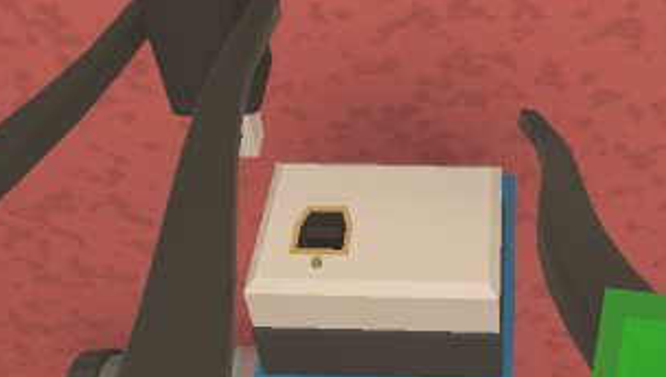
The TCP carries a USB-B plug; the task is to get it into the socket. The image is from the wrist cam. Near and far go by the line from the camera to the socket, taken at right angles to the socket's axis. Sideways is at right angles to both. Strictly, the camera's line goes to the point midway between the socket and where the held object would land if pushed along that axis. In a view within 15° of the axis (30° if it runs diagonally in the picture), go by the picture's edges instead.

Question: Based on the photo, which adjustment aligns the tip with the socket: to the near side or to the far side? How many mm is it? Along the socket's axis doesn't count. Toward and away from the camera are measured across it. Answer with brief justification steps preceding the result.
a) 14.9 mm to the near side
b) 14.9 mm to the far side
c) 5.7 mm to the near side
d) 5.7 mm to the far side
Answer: Tip at (237, 138), socket at (323, 229)
Gap along the axis ≈ 37.9 mm
Pushed straight in, it lands at (273, 274)
Its miss has a component of 27.3 px to the near side
Scale that way ≈ 4.78 px/mm
Offset = 27.3 / 4.78 = 5.7 mm
Final answer: d
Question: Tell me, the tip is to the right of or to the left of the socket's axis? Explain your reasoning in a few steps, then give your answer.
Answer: Tip at (237, 138), socket at (323, 229)
Gap along the axis ≈ 37.9 mm
Pushed straight in, it lands at (273, 274)
Its miss has a component of 58.2 px left
Scale that way ≈ 5.71 px/mm
Offset = 58.2 / 5.71 = 10.2 mm
Final answer: Left
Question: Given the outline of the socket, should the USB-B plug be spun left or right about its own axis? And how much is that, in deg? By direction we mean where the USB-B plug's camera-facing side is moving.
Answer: 2° left
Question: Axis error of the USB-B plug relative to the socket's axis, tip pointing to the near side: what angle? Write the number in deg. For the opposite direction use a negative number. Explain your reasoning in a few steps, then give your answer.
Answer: If it were straight, the USB-B plug would be seen about 41° from end-on
It's seen about 41° from end-on
Its back end leans 41 - 41 = 0°
Final answer: 0
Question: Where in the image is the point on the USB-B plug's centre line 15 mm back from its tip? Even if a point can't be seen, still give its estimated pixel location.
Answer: (220, 72)
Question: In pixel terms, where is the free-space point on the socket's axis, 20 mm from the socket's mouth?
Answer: (309, 162)
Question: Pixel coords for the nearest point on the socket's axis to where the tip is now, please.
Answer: (295, 93)
